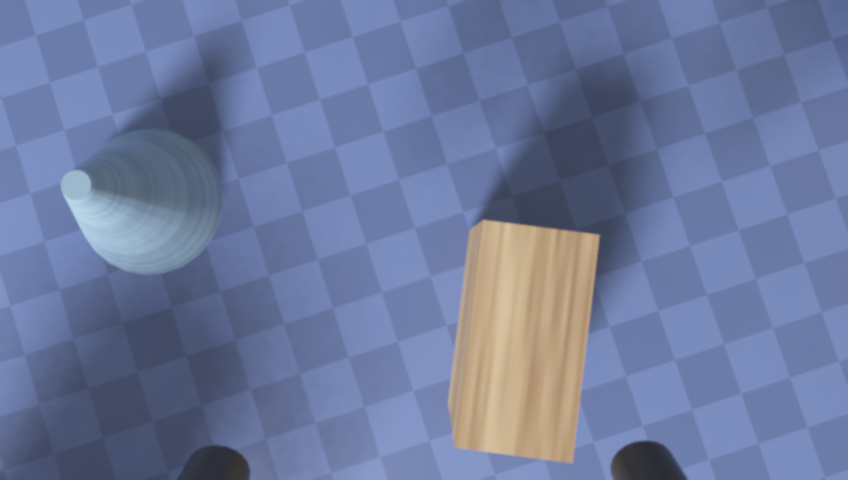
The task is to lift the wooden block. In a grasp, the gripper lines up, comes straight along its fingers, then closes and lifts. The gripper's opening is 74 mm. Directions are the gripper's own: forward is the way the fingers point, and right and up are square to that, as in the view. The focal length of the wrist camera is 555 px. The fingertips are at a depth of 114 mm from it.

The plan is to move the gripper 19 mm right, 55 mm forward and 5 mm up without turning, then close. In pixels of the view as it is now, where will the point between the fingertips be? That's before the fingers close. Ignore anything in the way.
(491, 325)

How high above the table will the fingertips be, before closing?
21 mm

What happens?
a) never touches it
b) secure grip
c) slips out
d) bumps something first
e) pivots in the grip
b

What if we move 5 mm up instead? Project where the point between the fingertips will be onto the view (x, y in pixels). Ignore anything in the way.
(429, 446)

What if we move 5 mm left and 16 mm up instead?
(403, 400)
